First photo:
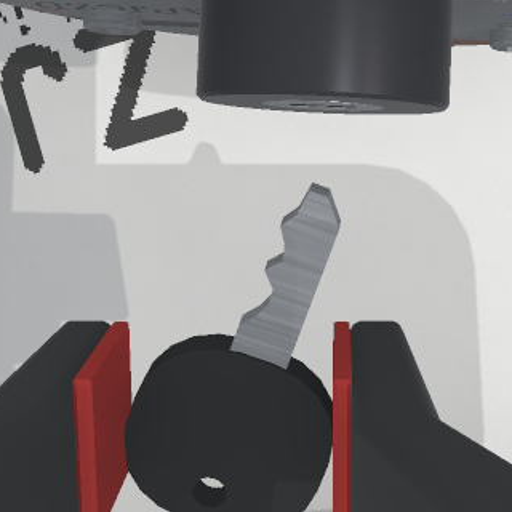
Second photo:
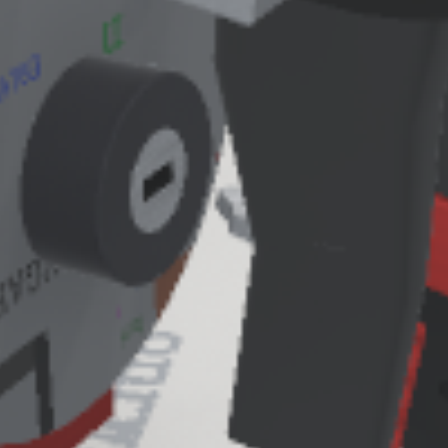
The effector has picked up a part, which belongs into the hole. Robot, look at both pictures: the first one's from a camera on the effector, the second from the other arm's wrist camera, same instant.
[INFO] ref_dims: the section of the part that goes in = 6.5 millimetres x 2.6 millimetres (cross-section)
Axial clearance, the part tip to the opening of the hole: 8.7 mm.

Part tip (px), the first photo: x=320, y=189
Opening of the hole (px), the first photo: x=322, y=105
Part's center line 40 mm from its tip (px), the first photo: x=209, y=491
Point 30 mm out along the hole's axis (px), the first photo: x=309, y=396
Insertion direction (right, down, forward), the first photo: [0.04, -1.00, 0.01]
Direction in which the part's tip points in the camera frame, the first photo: [0.33, -0.89, -0.31]
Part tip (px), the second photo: x=222, y=195
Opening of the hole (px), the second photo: x=158, y=180
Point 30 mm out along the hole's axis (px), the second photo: x=386, y=233
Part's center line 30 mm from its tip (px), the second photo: x=397, y=354
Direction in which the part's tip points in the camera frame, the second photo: [-0.63, -0.61, 0.48]
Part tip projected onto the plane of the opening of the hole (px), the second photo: x=158, y=180
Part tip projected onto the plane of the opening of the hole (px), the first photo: x=323, y=105

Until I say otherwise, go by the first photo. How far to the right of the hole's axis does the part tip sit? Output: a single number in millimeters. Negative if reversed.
0.1

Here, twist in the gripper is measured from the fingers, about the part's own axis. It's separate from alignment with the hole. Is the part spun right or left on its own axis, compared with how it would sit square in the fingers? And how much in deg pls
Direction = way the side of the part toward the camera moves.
Left, 4.2°

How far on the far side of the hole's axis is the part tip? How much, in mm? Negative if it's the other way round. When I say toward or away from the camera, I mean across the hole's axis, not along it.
0.1

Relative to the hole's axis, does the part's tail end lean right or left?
Left

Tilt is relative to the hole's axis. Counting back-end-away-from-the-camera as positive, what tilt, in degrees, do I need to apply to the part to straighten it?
-20.2 degrees

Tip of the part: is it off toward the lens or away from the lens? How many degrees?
Toward the lens, 20.2°

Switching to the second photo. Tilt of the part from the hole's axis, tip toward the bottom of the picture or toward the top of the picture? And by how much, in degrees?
Up, 25.2°

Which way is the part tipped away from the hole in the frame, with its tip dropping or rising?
rising
